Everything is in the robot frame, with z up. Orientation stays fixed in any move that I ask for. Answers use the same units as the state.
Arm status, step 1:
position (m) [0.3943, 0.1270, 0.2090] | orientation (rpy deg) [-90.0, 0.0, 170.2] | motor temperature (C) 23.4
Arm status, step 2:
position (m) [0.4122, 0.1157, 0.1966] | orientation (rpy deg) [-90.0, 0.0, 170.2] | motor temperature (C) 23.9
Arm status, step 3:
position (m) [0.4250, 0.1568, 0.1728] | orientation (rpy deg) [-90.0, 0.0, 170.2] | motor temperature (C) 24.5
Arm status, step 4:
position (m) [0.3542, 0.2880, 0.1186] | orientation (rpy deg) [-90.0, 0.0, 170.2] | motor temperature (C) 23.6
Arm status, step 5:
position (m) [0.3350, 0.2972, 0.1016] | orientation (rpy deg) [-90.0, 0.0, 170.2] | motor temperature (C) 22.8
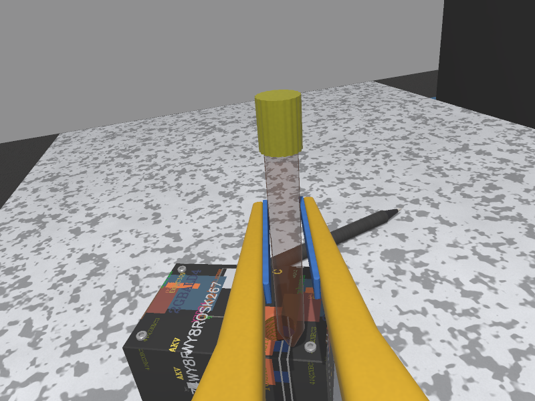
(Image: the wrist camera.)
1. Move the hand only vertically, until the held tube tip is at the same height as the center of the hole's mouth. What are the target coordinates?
[0.3350, 0.2972, 0.1002]
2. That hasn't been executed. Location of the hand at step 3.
[0.4250, 0.1568, 0.1728]
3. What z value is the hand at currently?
0.1016 m
